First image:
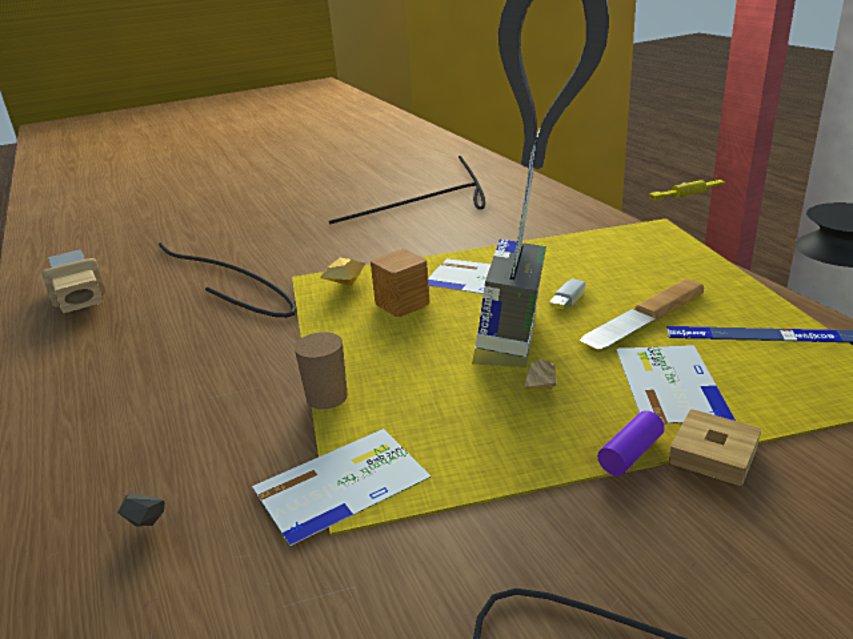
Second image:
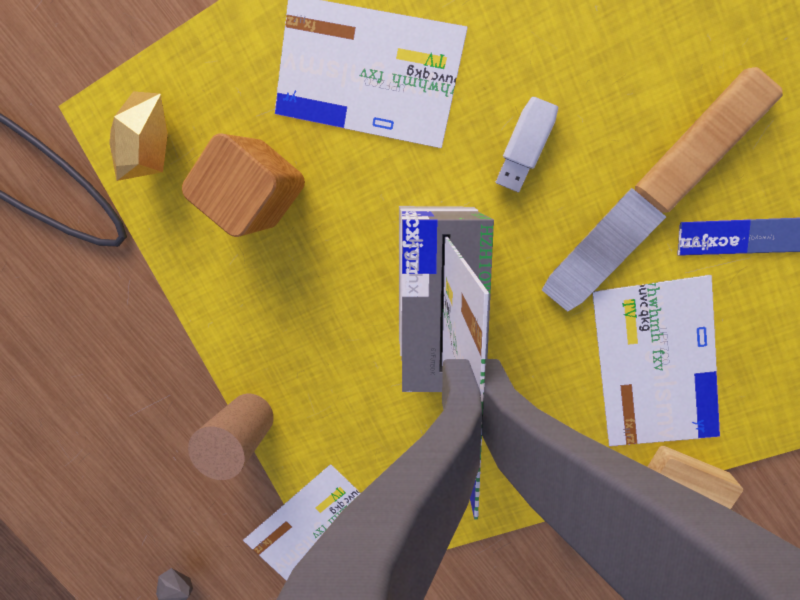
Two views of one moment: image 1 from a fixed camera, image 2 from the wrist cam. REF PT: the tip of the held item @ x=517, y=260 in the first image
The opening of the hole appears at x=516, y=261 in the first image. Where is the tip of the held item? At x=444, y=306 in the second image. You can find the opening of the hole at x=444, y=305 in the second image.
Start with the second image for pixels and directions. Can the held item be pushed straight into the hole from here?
Yes. It's lined up and straight, so guide it straight in.
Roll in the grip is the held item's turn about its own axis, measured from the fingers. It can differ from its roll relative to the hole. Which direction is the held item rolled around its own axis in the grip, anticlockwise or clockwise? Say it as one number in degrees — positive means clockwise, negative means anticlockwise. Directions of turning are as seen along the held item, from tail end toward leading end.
0
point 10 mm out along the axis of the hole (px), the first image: x=518, y=248
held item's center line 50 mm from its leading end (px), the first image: x=527, y=192
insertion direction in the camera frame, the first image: [-0.08, 0.85, 0.52]
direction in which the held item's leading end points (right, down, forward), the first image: [-0.08, 0.85, 0.52]
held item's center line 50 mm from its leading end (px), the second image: x=460, y=353
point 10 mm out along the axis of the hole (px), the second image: x=447, y=313
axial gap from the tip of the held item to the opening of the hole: 1 mm
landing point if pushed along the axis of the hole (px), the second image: x=444, y=305
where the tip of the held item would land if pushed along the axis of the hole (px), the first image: x=516, y=261
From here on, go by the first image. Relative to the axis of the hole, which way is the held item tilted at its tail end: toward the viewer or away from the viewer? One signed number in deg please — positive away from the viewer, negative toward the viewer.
0
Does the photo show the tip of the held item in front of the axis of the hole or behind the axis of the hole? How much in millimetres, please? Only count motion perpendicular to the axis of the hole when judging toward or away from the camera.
0 mm
